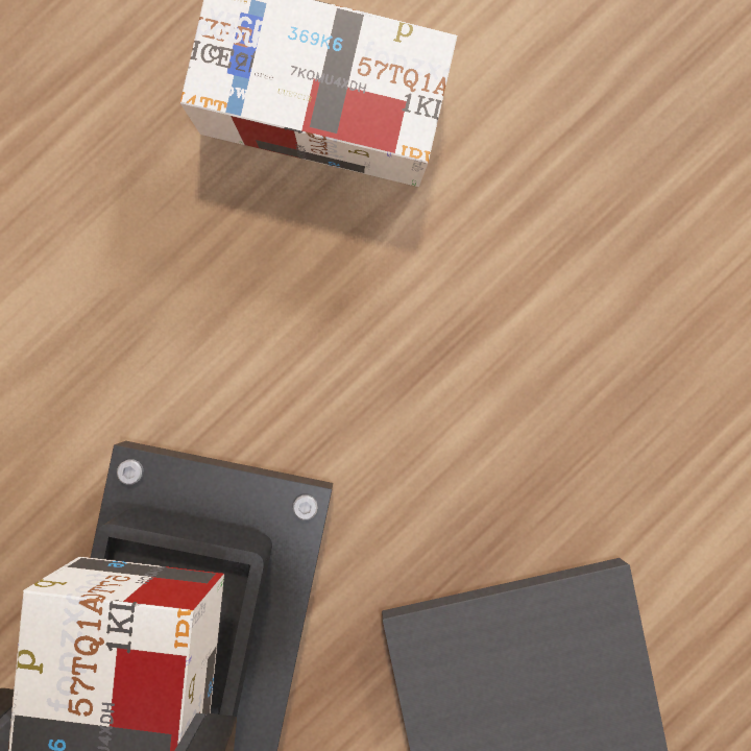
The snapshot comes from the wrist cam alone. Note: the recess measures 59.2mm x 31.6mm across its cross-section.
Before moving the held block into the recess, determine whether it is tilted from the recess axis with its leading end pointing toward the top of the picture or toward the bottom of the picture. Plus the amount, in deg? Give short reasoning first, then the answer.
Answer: Leading end at (138, 704)
10 mm back along its center line: (118, 730)
If it were straight, that would be at (121, 730)
The difference has a component of 0.3 px toward the bottom of the picture
At about 5.26 px/mm, that's 0.3 / 5.26 = 0.1 mm
Its tail end leans asin(0.1 / 10) = 1° that way, so its leading end points toward the top of the picture
Answer: Up, 1 deg

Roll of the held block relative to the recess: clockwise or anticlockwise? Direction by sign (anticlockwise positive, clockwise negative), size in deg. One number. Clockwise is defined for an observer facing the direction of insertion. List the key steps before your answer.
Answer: Across its leading end, its midline runs from (66, 695) to (210, 713)
Matched to the recess, that would run from (67, 688) to (209, 720)
So it's rolled about 6° anticlockwise
Answer: 6

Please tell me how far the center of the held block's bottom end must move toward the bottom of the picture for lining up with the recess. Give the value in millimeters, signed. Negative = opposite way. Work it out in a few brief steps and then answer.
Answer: Leading end at (138, 704), recess at (152, 682)
Gap along the axis ≈ 11.0 mm
Pushed straight in, it lands at (153, 679)
Its miss has a component of 2.9 px toward the top of the picture
Scale that way ≈ 4.53 px/mm
Offset = 2.9 / 4.53 = 0.6 mm
Answer: 0.6

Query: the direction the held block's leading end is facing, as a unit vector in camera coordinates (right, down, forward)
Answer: [0.04, -0.02, 1.00]

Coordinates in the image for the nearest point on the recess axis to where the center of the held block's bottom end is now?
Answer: (136, 707)
